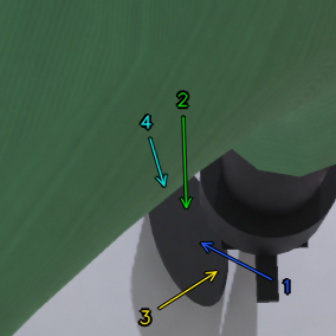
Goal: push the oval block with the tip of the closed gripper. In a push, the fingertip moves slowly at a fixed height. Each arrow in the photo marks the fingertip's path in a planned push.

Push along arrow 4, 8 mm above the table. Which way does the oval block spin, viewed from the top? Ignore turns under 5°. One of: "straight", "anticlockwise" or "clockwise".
straight
